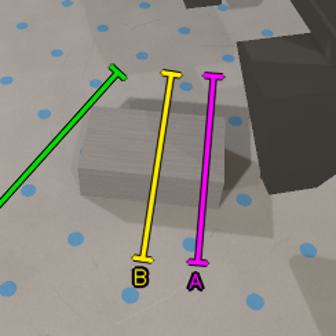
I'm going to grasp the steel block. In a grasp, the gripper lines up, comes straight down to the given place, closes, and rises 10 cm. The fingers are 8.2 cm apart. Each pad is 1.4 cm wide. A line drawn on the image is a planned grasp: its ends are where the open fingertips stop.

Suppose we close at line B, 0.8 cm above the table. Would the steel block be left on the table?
No.
